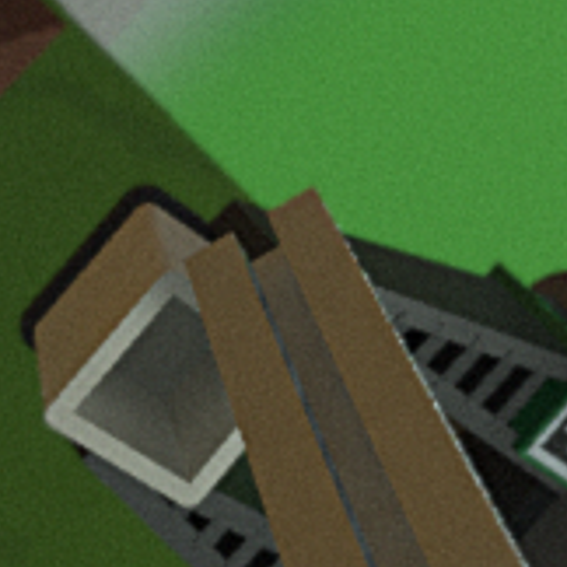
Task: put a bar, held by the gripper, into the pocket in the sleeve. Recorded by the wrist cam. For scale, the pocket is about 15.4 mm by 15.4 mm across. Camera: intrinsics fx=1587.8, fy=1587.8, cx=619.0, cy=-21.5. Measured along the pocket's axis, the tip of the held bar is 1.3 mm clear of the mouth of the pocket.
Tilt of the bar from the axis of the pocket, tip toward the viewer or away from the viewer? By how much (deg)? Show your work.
If it were straight, the bar would be seen about 25° from end-on
It's seen about 29° from end-on
Its back end leans 29 - 25 = 4° away from the viewer, so its tip points toward the viewer
Answer: 4° toward

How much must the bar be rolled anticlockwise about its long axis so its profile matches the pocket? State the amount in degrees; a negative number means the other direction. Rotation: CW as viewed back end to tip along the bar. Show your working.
Across its tip, its midline runs from (218, 314) to (345, 239)
Matched to the pocket, that would run from (234, 330) to (330, 222)
So it's rolled about 21° clockwise
Answer: +21

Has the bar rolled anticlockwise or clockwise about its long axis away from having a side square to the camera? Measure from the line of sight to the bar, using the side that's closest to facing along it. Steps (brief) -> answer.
Across its tip, its midline runs from (218, 314) to (345, 239)
Square to the camera, that would run from (214, 308) to (348, 245)
So it's rolled about 6° anticlockwise
Answer: Anticlockwise

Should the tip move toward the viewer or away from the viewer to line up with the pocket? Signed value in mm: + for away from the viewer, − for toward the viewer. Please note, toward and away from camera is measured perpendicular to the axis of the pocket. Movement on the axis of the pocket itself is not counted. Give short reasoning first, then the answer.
Tip at (282, 276), pocket at (181, 390)
Gap along the axis ≈ 1.3 mm
Pushed straight in, it lands at (279, 272)
Its miss has a component of 67.3 px toward the viewer
Scale that way ≈ 8.6 px/mm
Offset = 67.3 / 8.6 = 7.8 mm
Answer: +7.8

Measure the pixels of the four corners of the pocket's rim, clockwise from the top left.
(172, 294), (285, 370), (189, 484), (72, 412)

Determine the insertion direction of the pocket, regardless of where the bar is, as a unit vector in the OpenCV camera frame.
[-0.39, -0.20, 0.90]

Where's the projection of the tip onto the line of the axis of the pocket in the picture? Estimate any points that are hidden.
(183, 396)
